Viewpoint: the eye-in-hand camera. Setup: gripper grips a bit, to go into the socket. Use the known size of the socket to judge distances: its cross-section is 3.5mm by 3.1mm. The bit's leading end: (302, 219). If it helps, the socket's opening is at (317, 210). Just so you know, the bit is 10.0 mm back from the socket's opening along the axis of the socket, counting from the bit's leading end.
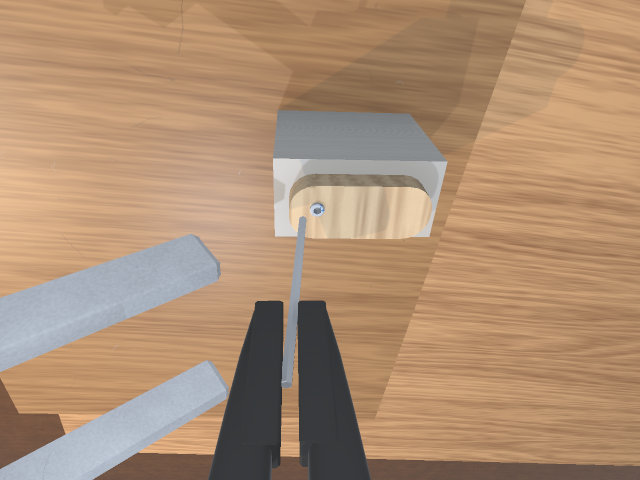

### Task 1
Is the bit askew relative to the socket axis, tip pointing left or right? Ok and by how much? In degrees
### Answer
4.5° right
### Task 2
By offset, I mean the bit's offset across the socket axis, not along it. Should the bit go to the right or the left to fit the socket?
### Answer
It should go to the right.
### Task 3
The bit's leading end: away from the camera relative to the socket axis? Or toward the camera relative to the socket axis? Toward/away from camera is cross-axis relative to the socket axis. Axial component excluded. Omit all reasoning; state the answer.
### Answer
toward
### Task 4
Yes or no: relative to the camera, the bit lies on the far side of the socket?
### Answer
No
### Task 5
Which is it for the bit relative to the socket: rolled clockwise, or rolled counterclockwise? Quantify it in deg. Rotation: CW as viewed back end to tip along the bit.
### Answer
Hard to tell from this view: probably between 9.0° clockwise and 27.0° counterclockwise. I'd look again from closer, or from another side.
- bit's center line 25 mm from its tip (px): (298, 259)
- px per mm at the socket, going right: 2.4
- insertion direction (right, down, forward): [-0.06, -0.57, 0.82]
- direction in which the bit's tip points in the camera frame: [0.02, -0.58, 0.81]
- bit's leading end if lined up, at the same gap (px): (318, 223)
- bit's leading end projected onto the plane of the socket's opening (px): (302, 206)
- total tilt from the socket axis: 4.5°
